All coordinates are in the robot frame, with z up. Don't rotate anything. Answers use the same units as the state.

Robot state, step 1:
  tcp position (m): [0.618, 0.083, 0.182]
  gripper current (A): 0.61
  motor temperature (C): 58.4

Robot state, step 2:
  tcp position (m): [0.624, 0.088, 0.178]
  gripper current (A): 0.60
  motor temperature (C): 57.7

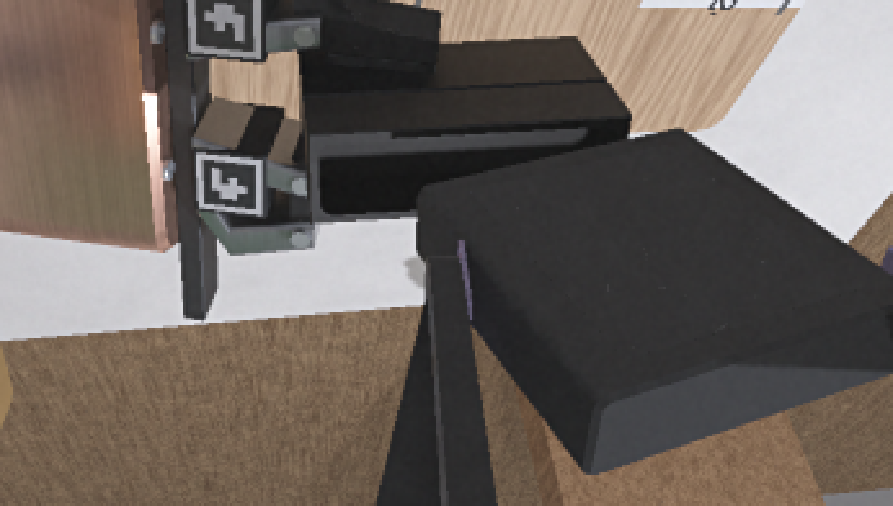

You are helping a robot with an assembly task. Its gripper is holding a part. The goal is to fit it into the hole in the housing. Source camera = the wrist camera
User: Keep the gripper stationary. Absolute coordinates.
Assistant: [0.624, 0.088, 0.178]
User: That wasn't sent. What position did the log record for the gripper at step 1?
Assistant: [0.618, 0.083, 0.182]
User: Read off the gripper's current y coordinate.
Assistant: 0.088
